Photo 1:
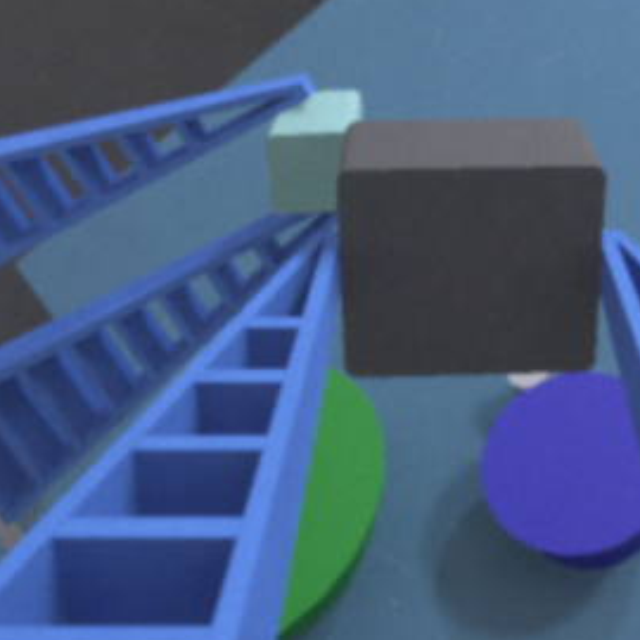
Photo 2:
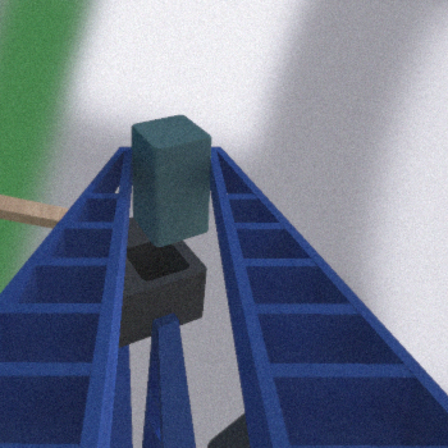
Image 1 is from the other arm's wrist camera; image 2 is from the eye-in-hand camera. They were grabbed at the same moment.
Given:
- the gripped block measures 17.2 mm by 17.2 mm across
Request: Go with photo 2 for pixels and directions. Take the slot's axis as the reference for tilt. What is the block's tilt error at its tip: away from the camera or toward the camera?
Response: The tip is off by 2° away from the camera.
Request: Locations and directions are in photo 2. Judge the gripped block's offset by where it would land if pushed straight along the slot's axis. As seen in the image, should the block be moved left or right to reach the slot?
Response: Left
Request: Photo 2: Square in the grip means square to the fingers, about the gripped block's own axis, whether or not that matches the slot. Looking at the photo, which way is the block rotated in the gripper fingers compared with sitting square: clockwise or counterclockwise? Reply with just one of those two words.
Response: counterclockwise
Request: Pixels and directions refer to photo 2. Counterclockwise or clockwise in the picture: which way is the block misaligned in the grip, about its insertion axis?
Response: counterclockwise
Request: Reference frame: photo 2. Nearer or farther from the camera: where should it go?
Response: farther
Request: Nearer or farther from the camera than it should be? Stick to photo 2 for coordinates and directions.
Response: nearer
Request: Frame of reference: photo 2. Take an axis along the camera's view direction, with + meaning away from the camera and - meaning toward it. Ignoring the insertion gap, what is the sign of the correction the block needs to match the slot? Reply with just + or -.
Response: +
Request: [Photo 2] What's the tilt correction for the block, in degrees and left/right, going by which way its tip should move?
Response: 3° left
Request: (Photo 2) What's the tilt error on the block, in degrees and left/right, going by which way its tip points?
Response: 3° right
